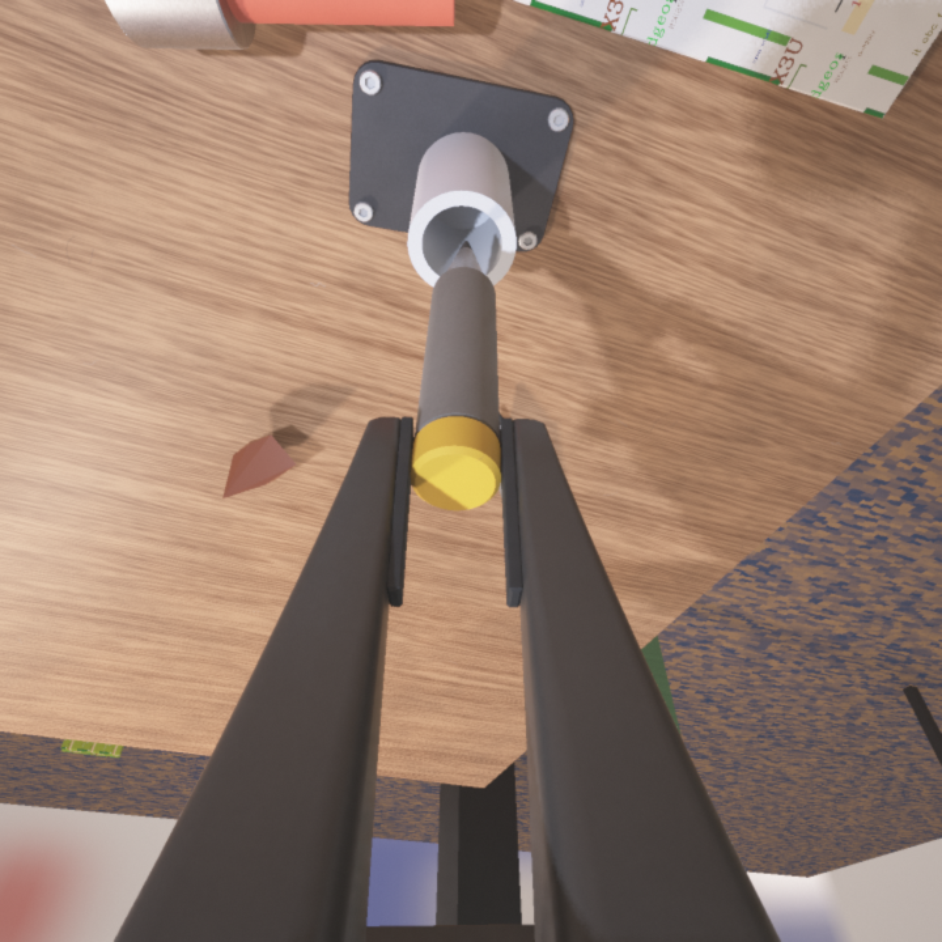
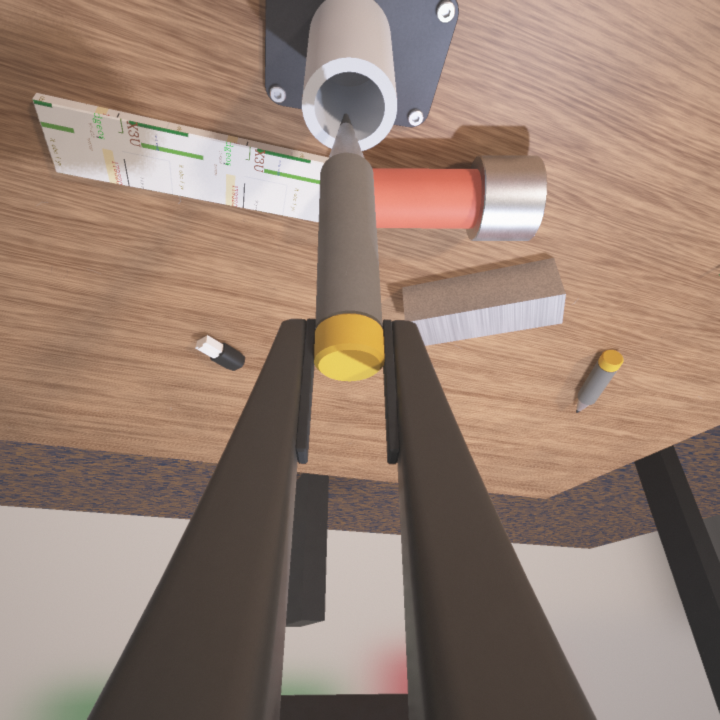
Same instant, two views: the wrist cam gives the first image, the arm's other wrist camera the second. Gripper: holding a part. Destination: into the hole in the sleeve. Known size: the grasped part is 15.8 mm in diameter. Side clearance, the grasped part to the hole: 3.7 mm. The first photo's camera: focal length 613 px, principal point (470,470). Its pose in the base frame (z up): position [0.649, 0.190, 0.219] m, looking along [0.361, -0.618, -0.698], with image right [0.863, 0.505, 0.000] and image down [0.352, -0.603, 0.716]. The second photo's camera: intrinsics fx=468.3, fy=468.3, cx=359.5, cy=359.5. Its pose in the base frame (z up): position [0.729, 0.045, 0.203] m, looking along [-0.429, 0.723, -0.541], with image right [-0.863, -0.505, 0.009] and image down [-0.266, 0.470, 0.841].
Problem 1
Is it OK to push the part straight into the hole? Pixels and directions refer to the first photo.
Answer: Yes. It's lined up and straight, so push it straight in.

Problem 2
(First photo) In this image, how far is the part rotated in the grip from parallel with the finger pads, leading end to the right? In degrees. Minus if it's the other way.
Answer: 1
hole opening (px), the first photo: (462,246)
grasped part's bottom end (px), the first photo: (466,243)
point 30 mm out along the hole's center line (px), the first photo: (460,300)
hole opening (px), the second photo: (349,108)
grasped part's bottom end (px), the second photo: (345,115)
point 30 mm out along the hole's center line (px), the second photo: (349,165)
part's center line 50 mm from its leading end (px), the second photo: (347,222)
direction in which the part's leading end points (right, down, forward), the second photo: [-0.02, -0.85, 0.52]
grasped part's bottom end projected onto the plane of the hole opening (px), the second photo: (345,113)
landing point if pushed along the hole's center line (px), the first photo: (466,241)

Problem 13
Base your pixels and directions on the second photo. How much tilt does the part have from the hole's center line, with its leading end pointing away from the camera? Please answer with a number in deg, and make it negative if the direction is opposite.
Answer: -1
